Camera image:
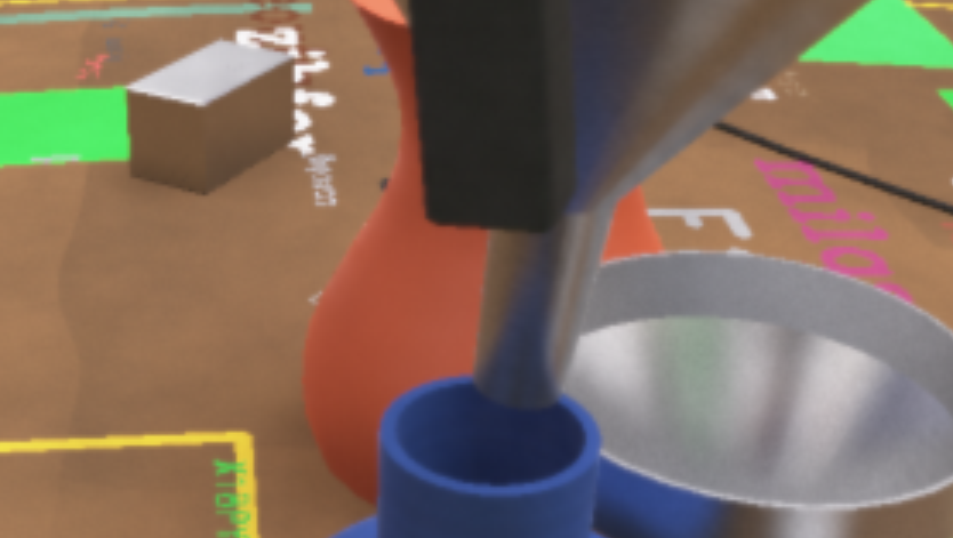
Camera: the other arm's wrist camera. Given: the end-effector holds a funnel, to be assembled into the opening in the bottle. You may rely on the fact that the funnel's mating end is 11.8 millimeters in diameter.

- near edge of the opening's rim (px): x=486, y=485
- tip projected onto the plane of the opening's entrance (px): x=518, y=387
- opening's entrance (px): x=490, y=431
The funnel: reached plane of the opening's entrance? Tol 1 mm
yes
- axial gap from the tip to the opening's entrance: 0.7 mm
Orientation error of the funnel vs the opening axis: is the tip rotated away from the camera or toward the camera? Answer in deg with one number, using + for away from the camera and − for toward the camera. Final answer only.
3
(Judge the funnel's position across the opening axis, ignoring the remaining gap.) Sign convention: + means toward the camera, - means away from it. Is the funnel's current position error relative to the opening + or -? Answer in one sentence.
The error is -.
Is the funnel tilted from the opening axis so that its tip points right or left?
left
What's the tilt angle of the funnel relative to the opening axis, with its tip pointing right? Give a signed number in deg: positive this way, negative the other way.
-6
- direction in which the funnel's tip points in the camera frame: [-0.10, 0.74, 0.67]
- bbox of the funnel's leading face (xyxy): [472, 355, 564, 409]
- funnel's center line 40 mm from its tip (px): x=588, y=16
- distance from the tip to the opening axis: 9.0 mm
